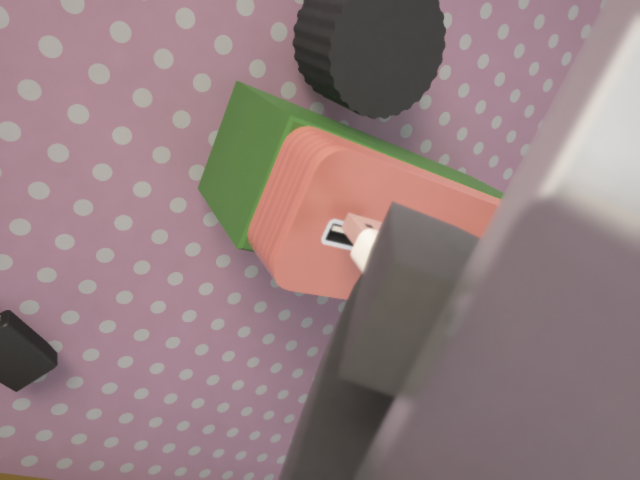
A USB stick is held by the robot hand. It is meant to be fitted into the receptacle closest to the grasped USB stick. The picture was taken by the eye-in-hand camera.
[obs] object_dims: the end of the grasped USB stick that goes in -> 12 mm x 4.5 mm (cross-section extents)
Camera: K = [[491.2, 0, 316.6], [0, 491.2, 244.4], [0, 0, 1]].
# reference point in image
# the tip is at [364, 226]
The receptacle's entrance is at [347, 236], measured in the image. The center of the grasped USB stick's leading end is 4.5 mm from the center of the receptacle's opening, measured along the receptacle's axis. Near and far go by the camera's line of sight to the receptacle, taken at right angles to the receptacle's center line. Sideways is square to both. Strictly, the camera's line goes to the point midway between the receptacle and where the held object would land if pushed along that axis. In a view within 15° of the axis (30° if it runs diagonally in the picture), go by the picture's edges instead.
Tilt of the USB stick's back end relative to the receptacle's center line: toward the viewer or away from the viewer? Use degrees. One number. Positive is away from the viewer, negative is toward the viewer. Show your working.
If it were straight, the USB stick would be seen about 41° from end-on
It's seen about 37° from end-on
Its back end leans 41 - 37 = 4° toward the viewer, so its tip points away from the viewer
So: -4

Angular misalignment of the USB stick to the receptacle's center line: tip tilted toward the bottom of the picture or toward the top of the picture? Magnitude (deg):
5° up

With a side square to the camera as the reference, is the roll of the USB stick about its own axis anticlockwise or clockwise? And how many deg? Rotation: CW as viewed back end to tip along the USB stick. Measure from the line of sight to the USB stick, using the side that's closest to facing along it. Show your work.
Across its tip, its midline runs from [360, 233] to [368, 218]
Square to the camera, that would run from [357, 232] to [371, 219]
So it's rolled about 28° anticlockwise
So: 28° anticlockwise

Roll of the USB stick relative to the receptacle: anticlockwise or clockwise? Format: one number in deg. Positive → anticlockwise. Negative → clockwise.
2
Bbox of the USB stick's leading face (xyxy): [340, 212, 388, 239]
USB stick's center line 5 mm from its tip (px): [373, 235]
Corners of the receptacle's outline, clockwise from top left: [332, 222], [370, 232], [362, 248], [324, 239]
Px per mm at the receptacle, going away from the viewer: 3.0
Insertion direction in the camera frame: [-0.43, -0.46, 0.78]
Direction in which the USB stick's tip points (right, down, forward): [-0.32, -0.48, 0.82]
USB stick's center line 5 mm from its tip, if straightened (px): [375, 235]
